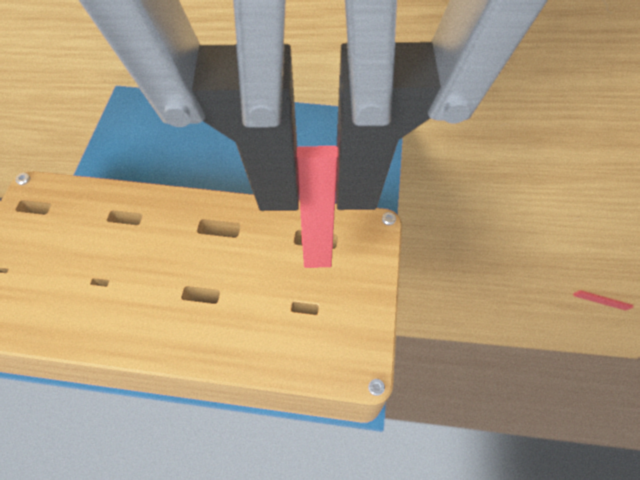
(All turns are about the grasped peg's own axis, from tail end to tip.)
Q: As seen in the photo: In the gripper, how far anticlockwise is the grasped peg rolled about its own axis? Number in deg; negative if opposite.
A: 0
